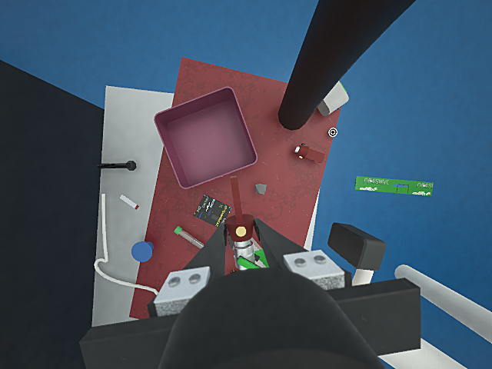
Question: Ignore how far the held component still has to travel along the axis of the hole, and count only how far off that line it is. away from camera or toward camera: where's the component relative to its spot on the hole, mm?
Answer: toward camera, 7.7 mm
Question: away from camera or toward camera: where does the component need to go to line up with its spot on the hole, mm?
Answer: away from camera, 7.7 mm
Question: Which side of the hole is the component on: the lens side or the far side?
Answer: the lens side
